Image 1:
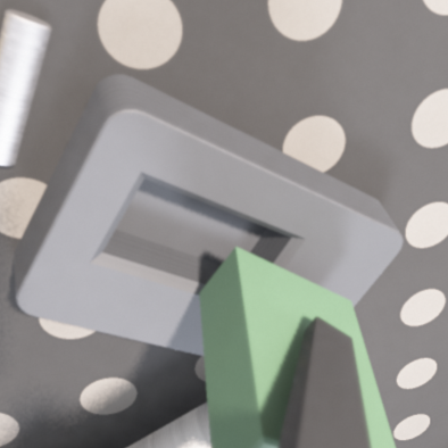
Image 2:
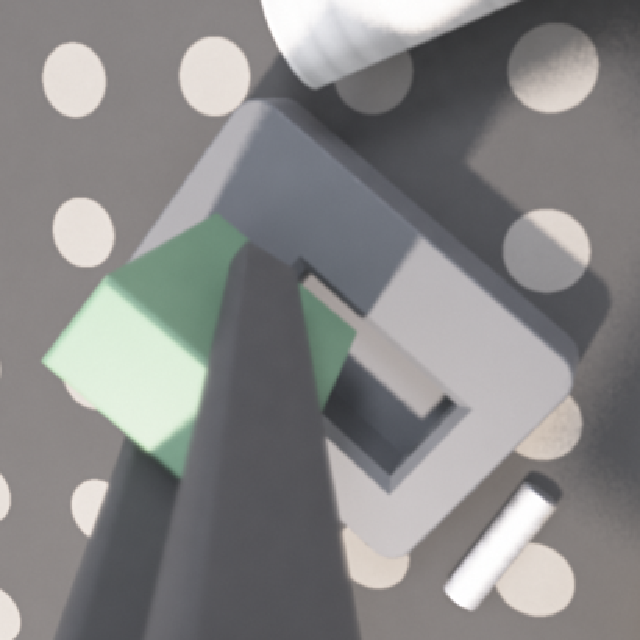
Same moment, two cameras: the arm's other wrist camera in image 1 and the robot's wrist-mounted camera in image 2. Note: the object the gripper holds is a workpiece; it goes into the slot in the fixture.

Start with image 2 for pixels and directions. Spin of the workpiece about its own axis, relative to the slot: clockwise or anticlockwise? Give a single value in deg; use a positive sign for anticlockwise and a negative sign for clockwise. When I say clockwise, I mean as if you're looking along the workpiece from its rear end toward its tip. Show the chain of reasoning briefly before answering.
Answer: Across its tip, its midline runs from (195, 246) to (328, 358)
Matched to the slot, that would run from (194, 247) to (329, 357)
So it's rolled about 1° clockwise
Answer: -1
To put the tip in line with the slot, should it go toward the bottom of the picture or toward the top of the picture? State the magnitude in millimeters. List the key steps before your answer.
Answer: Tip at (261, 302), slot at (344, 376)
Gap along the axis ≈ 5.0 mm
Pushed straight in, it lands at (272, 296)
Its miss has a component of 72.7 px toward the top of the picture
Scale that way ≈ 5.32 px/mm
Offset = 72.7 / 5.32 = 13.7 mm
Answer: Down, 13.7 mm
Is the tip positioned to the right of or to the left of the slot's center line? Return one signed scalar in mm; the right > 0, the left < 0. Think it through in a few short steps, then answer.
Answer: Tip at (261, 302), slot at (344, 376)
Gap along the axis ≈ 5.0 mm
Pushed straight in, it lands at (272, 296)
Its miss has a component of 73.5 px to the left
Scale that way ≈ 5.22 px/mm
Offset = 73.5 / 5.22 = 14.1 mm
Answer: -14.1
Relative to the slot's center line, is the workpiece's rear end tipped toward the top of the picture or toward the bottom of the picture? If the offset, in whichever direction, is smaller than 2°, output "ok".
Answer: ok
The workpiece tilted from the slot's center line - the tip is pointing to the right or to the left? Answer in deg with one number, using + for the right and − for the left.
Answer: -9
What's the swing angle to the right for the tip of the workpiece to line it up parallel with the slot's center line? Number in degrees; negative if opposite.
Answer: 9
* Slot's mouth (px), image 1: (203, 250)
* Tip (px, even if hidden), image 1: (277, 295)
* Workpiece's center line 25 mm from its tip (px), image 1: (293, 375)
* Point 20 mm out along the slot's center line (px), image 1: (225, 311)
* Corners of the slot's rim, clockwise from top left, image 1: (145, 184), (294, 242), (250, 303), (103, 258)
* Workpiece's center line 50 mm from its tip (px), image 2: (174, 398)
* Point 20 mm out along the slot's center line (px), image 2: (308, 411)
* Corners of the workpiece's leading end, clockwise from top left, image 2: (218, 217), (352, 331), (304, 385), (173, 274)
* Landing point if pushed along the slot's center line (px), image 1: (271, 281)
